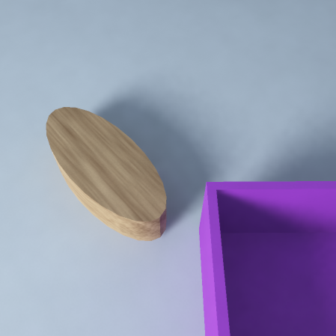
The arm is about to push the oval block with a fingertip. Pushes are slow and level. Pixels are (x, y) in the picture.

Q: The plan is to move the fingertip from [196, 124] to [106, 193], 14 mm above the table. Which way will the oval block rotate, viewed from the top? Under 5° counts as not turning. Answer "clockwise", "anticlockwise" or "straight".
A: clockwise
